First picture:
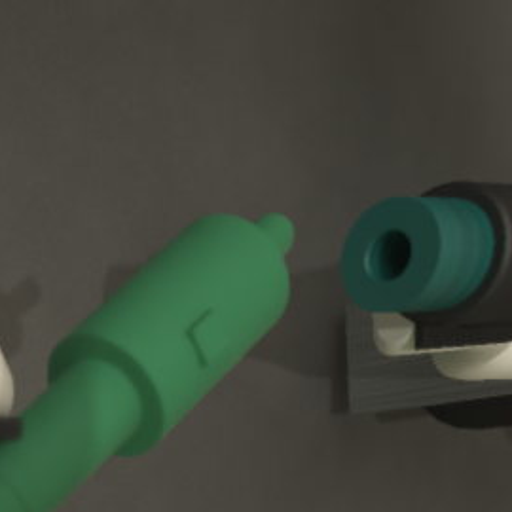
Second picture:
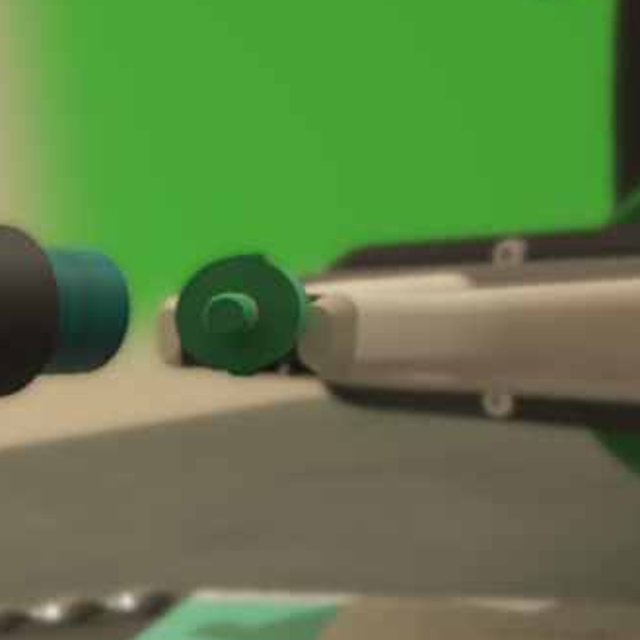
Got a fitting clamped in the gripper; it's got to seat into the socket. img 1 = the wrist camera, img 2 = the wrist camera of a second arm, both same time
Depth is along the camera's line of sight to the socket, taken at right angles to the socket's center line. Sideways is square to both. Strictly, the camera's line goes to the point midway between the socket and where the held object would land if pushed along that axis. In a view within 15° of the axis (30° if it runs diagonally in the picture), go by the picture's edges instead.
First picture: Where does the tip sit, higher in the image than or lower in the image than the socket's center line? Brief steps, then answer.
Tip at (277, 230), socket at (388, 255)
Gap along the axis ≈ 15.3 mm
Pushed straight in, it lands at (383, 232)
Its miss has a component of 23.8 px toward the top of the picture
Scale that way ≈ 11.84 px/mm
Offset = 23.8 / 11.84 = 2.0 mm
Answer: Higher

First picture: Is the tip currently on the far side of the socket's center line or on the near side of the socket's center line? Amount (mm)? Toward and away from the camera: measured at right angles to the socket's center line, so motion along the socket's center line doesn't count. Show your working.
The first picture: tip at (277, 230), socket at (388, 255)
The second picture: tip at (225, 315), socket at (81, 311)
Let g be the gap along the axis, d the offset away from the first picture's camera, and s the offset downward in the first picture
s ≈ -2.0 mm
In the first picture it looks 9.1 mm out along the axis: 0.55 g + 0.84 d + 0.01 s = 9.1
In the second picture it looks 0.3 mm across the axis (down is positive): 0.97 d + 0.26 s = 0.3
Solving: g = 15.3 mm, d = 0.8 mm
Answer: Far side, 0.8 mm

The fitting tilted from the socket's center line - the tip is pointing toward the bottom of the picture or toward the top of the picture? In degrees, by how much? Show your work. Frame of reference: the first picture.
Tip at (277, 230)
30 mm back along its center line: (66, 433)
If it were straight, that would be at (1, 226)
The difference has a component of 205.1 px toward the bottom of the picture
At about 14.4 px/mm, that's 205.1 / 14.4 = 14.2 mm
Its rear end leans asin(14.2 / 30) = 28° that way, so its tip points toward the top of the picture
Answer: Up, 28°
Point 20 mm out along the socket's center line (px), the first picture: (245, 256)
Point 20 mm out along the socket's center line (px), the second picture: (238, 311)
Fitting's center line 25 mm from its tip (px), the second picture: (254, 312)
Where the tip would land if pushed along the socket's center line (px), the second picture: (101, 316)

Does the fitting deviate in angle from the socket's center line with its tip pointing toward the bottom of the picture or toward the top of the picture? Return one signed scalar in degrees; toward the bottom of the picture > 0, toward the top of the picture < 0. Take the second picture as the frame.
1

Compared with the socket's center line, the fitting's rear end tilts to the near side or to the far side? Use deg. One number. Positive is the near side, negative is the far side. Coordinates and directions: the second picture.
-30

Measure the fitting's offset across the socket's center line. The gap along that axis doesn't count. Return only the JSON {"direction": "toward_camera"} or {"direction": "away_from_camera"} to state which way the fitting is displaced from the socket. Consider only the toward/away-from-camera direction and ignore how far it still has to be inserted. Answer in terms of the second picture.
{"direction": "toward_camera"}

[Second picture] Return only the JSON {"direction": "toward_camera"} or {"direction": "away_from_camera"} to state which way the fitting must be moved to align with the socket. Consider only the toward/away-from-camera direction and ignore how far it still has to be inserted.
{"direction": "away_from_camera"}
